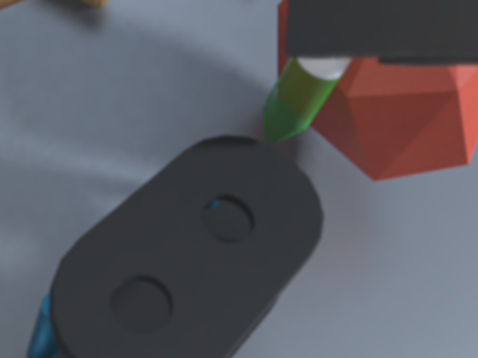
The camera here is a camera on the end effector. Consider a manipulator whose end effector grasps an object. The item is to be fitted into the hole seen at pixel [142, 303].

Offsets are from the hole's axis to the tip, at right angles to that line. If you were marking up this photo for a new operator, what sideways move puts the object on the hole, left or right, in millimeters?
Left, 6.2 mm
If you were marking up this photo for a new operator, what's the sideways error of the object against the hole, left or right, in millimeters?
Right, 6.2 mm
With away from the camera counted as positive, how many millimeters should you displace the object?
-42.3 mm
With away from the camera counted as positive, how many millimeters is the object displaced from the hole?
42.3 mm
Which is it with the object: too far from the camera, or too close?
Too far from the camera, 42.3 mm.
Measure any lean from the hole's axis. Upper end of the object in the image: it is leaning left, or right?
right
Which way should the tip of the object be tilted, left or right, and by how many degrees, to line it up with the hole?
Right, 2 degrees
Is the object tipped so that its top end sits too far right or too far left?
right
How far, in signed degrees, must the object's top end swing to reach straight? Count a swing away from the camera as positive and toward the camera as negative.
-2°
